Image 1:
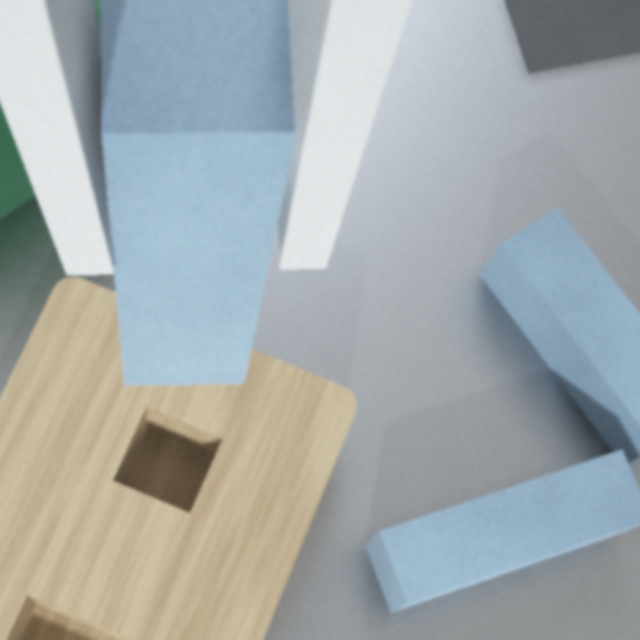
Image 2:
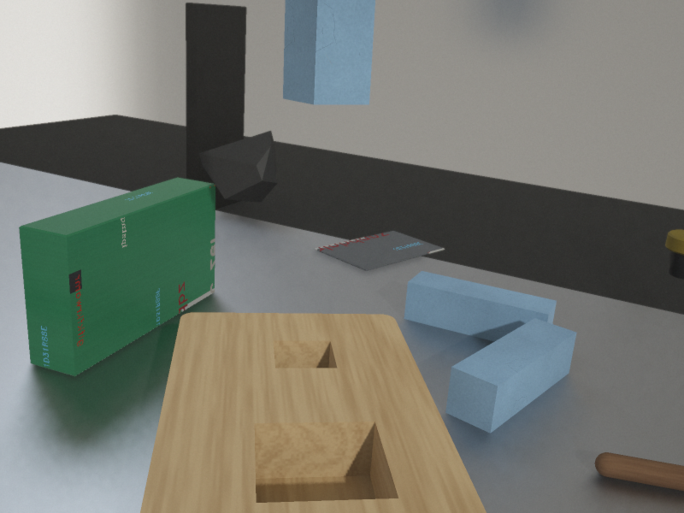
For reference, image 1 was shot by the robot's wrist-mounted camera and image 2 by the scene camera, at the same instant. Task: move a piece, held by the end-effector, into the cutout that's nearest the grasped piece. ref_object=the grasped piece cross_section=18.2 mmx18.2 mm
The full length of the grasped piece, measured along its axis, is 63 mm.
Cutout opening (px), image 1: (168, 459)
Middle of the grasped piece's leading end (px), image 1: (182, 329)
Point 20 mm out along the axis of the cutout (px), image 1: (168, 435)
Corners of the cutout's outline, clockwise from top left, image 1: (146, 406), (222, 438), (190, 513), (112, 480)
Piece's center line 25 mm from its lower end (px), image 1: (186, 248)
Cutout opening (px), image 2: (304, 353)
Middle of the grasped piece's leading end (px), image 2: (325, 101)
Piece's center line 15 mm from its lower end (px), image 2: (327, 47)
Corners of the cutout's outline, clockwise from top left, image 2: (273, 340), (330, 340), (337, 367), (275, 368)
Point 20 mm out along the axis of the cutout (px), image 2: (307, 296)
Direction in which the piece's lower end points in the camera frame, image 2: [-0.05, 0.96, 0.29]
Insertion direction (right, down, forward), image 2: [-0.07, 0.94, 0.33]
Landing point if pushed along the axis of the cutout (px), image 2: (310, 353)
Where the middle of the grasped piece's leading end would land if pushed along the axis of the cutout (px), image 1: (177, 462)
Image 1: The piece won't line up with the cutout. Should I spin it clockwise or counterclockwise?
Spin it 25° clockwise.
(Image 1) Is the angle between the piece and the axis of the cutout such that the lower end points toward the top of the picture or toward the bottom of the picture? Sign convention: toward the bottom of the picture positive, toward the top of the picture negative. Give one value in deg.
+3
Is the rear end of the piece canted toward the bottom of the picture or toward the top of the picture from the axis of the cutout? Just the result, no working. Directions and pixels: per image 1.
Up
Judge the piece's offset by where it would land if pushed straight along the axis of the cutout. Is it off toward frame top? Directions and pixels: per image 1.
No
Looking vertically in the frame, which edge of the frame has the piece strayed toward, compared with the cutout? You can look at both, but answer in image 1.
The bottom edge
